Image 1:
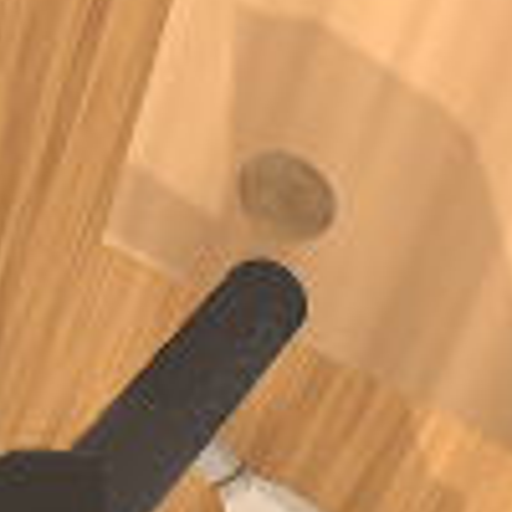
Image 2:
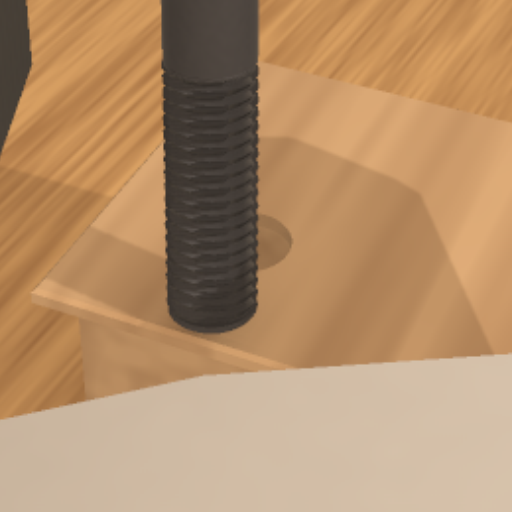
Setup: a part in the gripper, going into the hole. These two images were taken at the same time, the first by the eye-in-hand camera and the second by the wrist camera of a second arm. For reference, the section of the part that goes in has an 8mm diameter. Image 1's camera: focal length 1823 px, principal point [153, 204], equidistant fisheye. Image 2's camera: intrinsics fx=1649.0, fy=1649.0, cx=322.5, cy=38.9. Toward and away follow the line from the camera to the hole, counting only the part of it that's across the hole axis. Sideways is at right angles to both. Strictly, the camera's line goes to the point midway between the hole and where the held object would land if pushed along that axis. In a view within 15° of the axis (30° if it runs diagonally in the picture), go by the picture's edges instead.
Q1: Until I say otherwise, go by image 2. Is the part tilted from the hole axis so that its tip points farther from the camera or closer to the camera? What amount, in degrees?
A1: Closer, 6°
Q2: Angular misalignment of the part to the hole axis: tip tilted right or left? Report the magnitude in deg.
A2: Left, 1°
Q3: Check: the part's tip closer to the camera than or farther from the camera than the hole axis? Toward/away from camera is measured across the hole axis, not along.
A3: Closer
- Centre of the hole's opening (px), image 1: [286, 198]
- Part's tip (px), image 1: [266, 297]
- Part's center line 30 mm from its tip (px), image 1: [113, 477]
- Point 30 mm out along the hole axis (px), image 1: [131, 404]
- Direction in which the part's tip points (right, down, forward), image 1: [0.42, -0.40, 0.81]
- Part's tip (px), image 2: [212, 308]
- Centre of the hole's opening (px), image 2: [245, 241]
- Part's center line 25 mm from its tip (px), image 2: [210, 53]
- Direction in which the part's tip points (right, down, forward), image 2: [-0.02, 0.90, 0.44]
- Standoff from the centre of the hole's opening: 0.5 mm
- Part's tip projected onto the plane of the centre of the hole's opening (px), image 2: [212, 313]
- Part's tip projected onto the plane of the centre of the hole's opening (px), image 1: [269, 294]
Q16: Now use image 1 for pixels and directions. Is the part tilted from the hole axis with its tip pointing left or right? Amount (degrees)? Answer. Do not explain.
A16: Right, 3°
